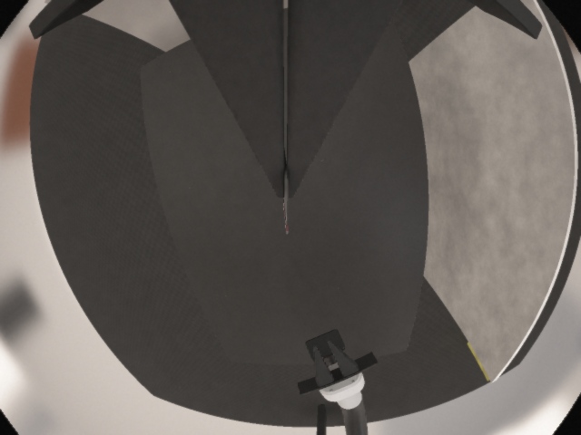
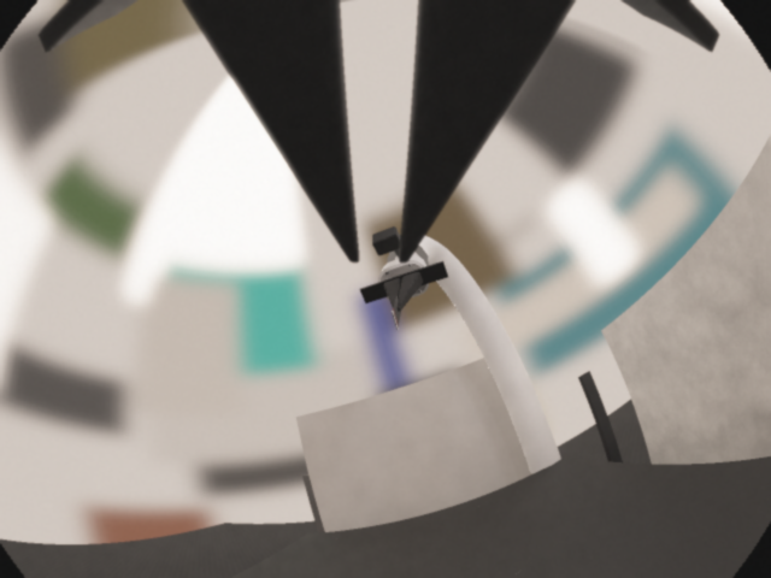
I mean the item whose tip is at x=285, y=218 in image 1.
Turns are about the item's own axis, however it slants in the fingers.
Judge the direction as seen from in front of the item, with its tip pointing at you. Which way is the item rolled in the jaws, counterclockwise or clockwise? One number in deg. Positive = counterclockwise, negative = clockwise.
-5.4

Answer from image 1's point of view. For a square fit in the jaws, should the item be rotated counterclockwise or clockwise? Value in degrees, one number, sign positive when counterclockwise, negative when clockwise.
-5.4

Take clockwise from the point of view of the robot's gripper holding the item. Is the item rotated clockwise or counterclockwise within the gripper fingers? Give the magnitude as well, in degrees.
Counterclockwise, 5.4°

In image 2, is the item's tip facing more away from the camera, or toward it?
Toward
